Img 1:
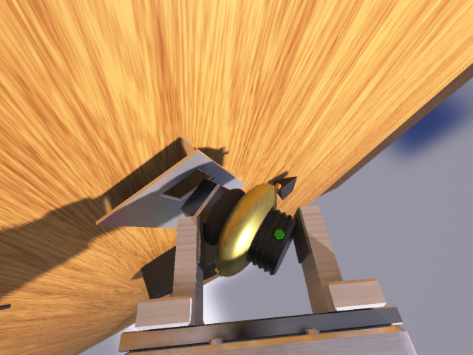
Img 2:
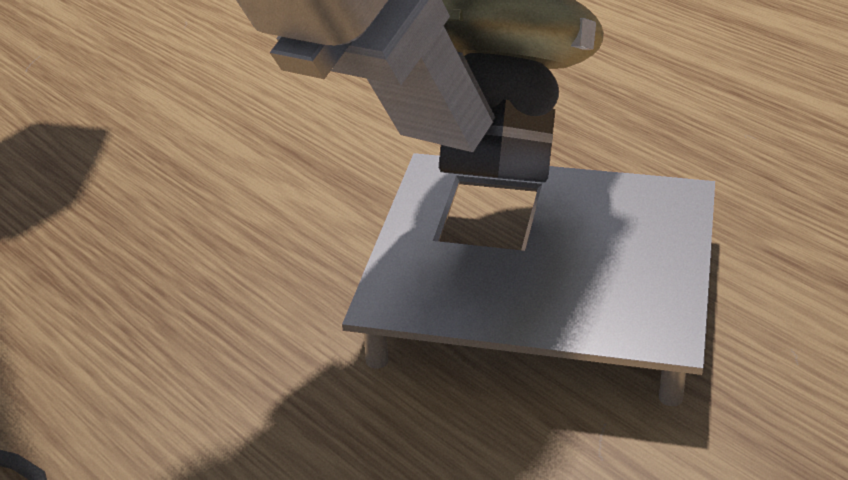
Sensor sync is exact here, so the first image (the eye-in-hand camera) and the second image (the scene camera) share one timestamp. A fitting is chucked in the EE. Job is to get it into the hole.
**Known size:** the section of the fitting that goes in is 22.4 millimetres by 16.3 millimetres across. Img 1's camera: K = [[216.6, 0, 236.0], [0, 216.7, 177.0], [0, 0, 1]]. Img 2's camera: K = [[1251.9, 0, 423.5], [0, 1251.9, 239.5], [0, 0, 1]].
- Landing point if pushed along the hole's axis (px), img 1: (190, 186)

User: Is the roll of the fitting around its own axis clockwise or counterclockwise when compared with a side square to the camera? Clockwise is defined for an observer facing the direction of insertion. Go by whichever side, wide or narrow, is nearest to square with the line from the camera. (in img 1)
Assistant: Clockwise
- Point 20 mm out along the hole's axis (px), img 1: (202, 215)

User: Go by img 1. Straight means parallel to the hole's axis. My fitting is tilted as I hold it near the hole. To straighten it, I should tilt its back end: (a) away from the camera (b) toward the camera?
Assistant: a

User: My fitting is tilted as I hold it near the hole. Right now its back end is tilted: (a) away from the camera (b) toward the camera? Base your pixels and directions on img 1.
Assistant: b

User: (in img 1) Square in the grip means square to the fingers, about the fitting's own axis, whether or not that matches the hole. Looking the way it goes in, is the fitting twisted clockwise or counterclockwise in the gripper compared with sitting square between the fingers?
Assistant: It's twisted counterclockwise in the gripper.

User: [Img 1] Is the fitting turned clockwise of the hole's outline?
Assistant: Yes.

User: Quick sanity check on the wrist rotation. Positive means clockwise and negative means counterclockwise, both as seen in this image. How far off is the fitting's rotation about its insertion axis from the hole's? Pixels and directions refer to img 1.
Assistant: 24°

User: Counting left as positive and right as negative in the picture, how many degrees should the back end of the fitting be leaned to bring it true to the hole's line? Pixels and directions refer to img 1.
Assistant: 31°

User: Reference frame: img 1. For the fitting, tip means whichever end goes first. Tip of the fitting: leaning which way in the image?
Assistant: Left
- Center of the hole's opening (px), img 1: (188, 186)
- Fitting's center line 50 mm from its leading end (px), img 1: (275, 241)
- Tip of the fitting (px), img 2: (493, 177)
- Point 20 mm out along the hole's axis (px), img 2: (488, 139)
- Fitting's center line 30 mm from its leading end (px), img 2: (506, 48)

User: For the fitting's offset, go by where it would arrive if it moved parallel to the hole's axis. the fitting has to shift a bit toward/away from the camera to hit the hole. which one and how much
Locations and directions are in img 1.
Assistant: toward, 0.9 mm

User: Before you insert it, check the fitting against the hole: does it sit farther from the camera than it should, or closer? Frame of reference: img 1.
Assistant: Farther
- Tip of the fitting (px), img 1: (196, 200)
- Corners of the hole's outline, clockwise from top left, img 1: (161, 195), (197, 170), (213, 178), (181, 200)
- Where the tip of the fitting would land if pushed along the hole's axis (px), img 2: (493, 211)
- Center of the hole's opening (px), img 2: (489, 211)
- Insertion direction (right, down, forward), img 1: [-0.46, -0.80, 0.38]
